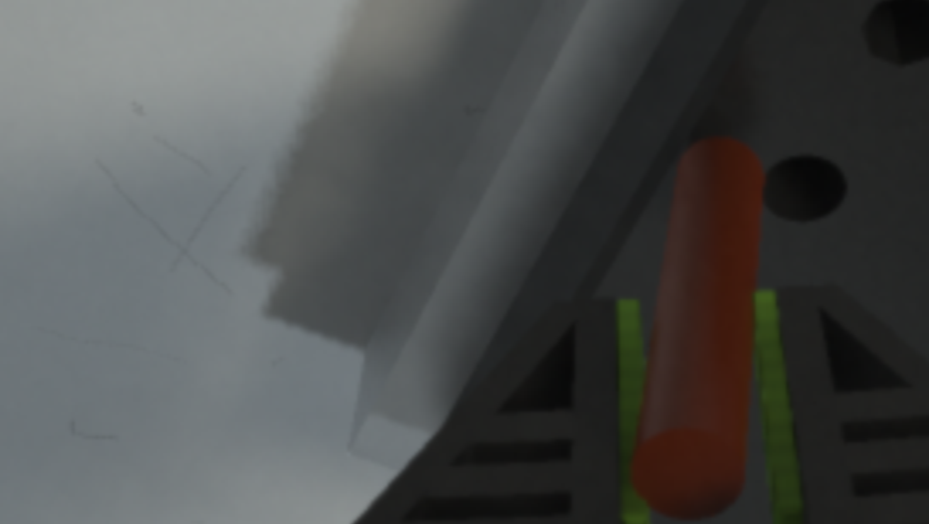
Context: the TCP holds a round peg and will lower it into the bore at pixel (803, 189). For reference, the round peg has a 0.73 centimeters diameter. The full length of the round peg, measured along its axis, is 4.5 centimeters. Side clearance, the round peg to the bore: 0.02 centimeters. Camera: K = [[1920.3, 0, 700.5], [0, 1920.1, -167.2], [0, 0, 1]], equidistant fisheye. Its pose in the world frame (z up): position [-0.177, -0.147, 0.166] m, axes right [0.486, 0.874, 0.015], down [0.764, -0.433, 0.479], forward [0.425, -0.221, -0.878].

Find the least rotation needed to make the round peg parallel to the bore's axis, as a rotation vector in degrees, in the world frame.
[3, 13, 0]
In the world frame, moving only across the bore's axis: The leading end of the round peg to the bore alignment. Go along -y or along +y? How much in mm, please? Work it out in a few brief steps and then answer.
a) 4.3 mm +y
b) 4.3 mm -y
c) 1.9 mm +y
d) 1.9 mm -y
Move right ≈ 7.1 mm, along [0.43, 0.91, 0.00]
Move farther from the camera ≈ 5.1 mm, along [0.91, -0.43, 0.00]
y: 7.1 × 0.91 + 5.1 × -0.43 = 4.3 mm
=> a
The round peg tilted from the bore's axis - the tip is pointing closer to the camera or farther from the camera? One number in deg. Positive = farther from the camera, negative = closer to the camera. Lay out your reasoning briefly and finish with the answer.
Tip at (720, 176)
30 mm back along its center line: (700, 359)
If it were straight, that would be at (729, 433)
The difference has a component of 67.6 px closer to the camera
At about 9.74 px/mm, that's 67.6 / 9.74 = 6.9 mm
Its tail end leans asin(6.9 / 30) = 13° that way, so its tip points farther from the camera
=> 13
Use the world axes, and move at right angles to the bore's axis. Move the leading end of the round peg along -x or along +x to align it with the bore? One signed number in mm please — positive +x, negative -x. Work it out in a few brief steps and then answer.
Move right ≈ 7.1 mm, along [0.43, 0.91, 0.00]
Move farther from the camera ≈ 5.1 mm, along [0.91, -0.43, 0.00]
x: 7.1 × 0.43 + 5.1 × 0.91 = 7.7 mm
=> 7.7
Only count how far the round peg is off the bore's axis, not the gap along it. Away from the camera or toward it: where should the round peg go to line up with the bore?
Away from it
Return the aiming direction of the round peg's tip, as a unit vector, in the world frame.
[0.23, -0.05, -0.97]
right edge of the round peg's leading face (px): (763, 174)
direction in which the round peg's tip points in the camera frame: [0.06, -0.27, 0.96]
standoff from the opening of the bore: 3.8 mm
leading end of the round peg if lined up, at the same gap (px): (806, 216)
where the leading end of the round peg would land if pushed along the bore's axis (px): (719, 148)
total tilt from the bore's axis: 14°
